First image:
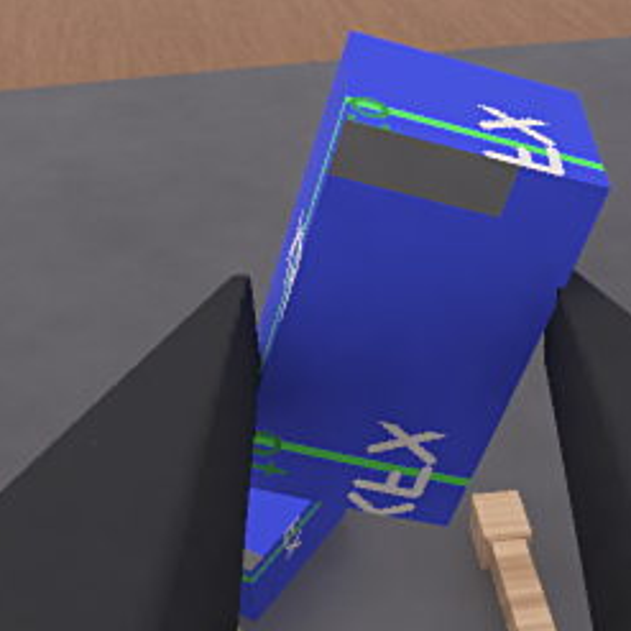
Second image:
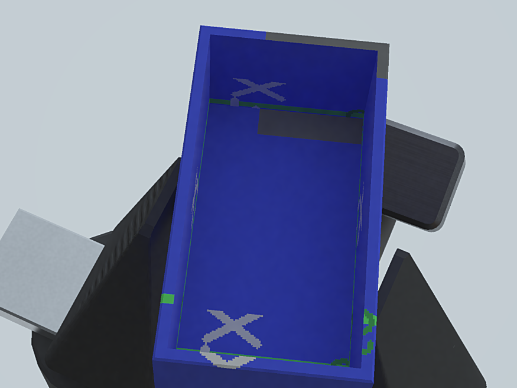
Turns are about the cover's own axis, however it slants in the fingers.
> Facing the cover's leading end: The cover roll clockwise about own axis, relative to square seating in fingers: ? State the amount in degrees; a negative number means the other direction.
-19.0

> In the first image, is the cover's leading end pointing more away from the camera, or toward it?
Away

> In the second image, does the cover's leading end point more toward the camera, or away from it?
Toward

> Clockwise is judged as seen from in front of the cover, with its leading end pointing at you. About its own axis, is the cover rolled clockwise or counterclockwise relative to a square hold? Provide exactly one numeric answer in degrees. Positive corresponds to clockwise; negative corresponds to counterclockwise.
-19.0

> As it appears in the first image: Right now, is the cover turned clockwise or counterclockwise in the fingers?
Clockwise
